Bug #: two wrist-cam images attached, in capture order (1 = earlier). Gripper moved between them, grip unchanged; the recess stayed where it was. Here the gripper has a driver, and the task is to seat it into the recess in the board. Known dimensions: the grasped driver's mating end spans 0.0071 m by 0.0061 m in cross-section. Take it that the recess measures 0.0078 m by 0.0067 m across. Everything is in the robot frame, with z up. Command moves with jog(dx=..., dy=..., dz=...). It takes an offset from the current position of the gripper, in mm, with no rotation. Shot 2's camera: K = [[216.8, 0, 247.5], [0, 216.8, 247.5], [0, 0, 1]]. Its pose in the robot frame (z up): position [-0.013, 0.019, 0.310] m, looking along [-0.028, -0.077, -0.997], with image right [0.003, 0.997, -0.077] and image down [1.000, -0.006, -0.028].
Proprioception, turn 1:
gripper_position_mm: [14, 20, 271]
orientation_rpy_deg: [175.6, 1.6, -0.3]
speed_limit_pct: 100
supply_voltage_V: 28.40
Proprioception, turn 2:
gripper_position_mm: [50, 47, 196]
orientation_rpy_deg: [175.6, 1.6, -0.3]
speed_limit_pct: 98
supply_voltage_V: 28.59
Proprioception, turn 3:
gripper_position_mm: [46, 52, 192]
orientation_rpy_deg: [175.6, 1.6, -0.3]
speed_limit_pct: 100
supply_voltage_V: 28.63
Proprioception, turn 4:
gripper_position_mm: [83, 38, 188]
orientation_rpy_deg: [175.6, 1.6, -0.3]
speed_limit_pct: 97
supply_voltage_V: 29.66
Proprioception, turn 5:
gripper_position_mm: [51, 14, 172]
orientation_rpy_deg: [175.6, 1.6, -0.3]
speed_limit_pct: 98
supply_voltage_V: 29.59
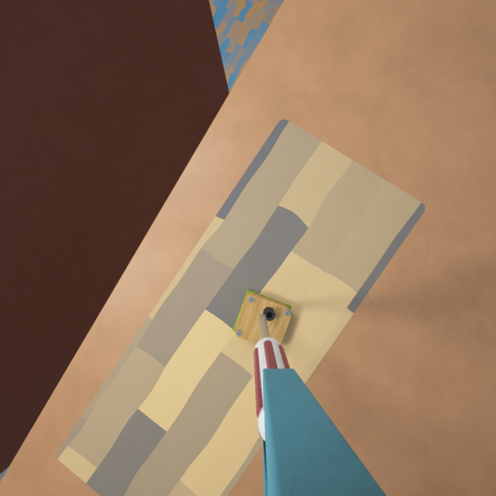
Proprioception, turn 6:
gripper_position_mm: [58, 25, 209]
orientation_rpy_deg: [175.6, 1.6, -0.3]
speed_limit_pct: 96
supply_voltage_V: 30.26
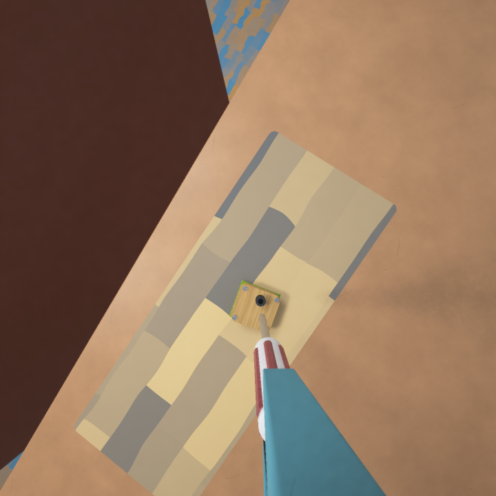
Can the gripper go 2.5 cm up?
jog(dx=0, dy=0, dz=25)
